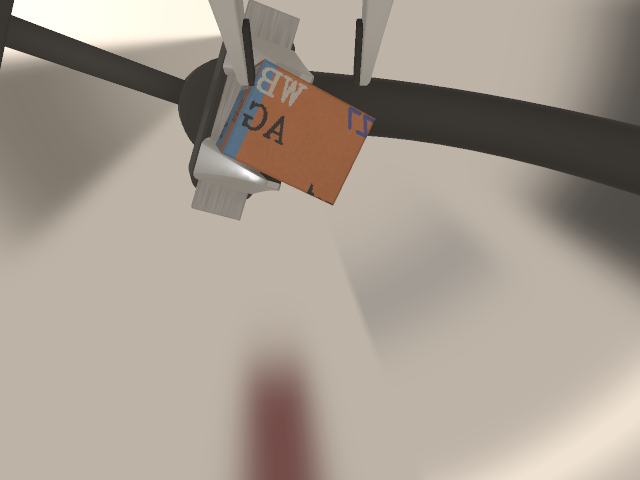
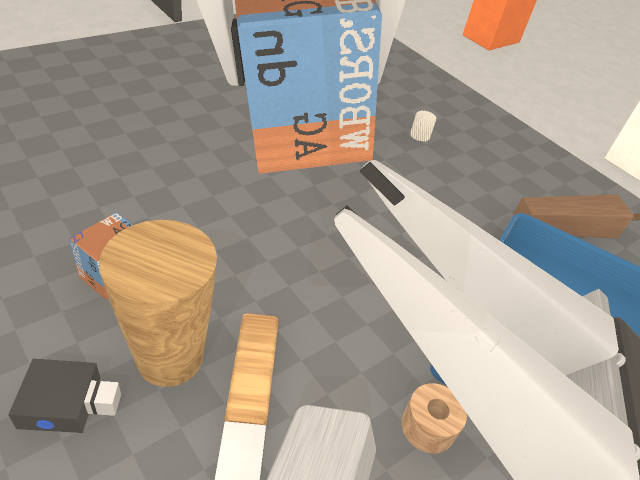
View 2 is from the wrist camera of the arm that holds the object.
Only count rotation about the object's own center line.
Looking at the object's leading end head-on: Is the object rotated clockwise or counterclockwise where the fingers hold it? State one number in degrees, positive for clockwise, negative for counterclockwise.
9

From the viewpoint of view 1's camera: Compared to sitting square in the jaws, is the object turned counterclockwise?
No

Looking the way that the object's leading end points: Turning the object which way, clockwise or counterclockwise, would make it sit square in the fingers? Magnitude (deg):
9 degrees clockwise

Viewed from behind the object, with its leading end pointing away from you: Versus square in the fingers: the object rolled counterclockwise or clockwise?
Counterclockwise
